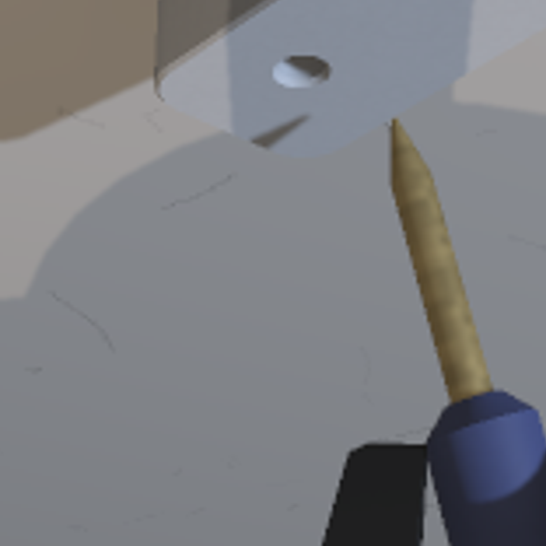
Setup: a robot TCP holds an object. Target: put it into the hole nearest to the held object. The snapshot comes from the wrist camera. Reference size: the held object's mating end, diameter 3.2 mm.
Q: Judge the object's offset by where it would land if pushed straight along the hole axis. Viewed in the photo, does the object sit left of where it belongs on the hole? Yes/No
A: No

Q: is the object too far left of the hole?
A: no

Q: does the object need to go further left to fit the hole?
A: yes

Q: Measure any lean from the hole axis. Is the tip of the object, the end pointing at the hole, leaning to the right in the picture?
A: No

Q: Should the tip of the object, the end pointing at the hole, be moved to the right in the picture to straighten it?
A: Yes

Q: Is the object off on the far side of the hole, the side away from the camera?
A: Yes

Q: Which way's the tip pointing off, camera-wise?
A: Toward the camera.

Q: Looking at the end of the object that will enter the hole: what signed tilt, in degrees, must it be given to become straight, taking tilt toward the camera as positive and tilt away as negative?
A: -14.7°
